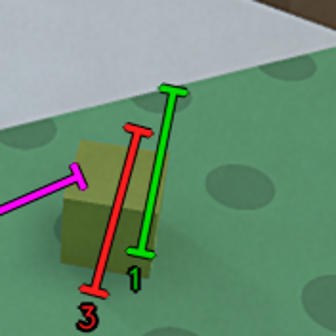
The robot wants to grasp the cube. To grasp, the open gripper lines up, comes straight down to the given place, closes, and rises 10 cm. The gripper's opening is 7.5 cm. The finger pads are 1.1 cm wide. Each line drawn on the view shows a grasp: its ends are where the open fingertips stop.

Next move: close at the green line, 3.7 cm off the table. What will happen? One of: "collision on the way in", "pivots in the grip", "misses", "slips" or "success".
misses
